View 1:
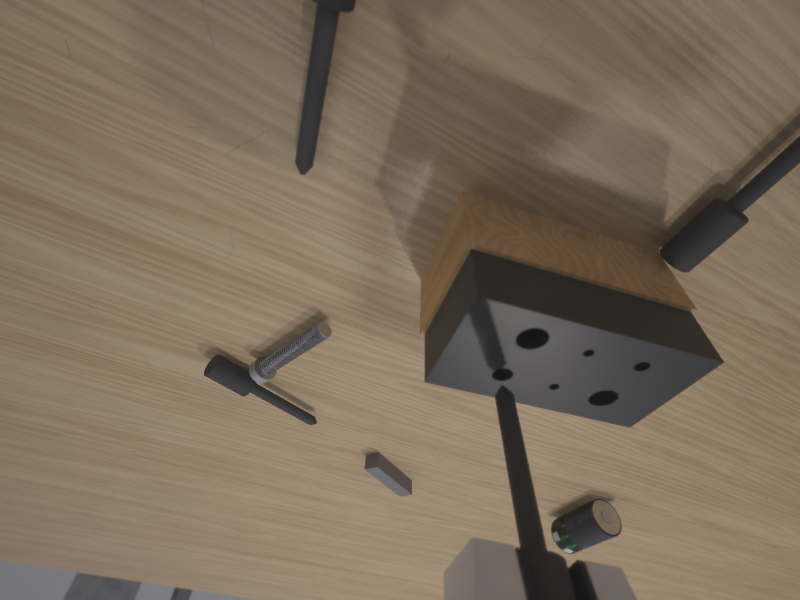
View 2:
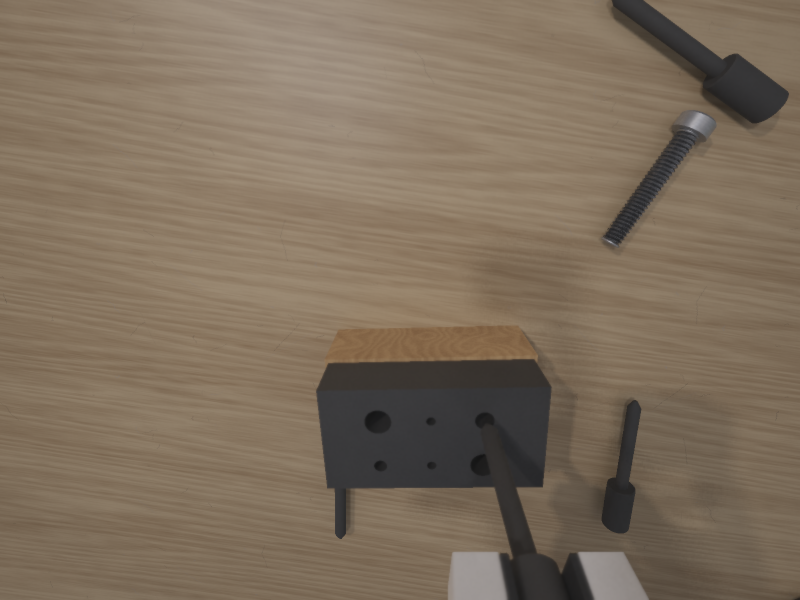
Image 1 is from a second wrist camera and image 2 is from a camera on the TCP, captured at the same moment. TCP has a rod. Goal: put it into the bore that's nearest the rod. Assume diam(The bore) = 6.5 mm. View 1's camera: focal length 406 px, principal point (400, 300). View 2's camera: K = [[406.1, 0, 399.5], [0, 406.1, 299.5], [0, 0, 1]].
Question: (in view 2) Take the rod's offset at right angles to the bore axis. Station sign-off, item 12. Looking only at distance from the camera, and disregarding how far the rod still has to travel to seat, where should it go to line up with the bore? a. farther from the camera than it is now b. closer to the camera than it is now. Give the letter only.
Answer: a
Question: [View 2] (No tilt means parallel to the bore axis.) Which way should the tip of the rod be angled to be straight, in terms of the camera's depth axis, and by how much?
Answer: Away from the camera, 5°
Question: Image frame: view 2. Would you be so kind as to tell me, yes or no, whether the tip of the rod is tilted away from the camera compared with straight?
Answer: No
